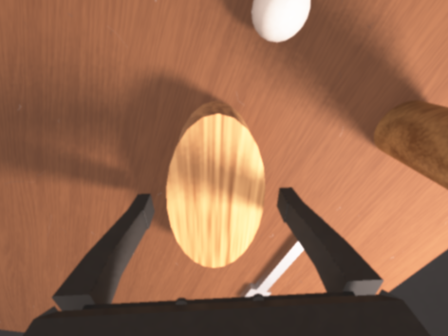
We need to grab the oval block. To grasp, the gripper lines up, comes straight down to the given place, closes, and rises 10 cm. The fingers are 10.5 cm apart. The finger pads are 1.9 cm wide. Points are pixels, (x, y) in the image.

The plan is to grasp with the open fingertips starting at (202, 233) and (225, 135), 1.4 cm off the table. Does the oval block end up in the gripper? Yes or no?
No
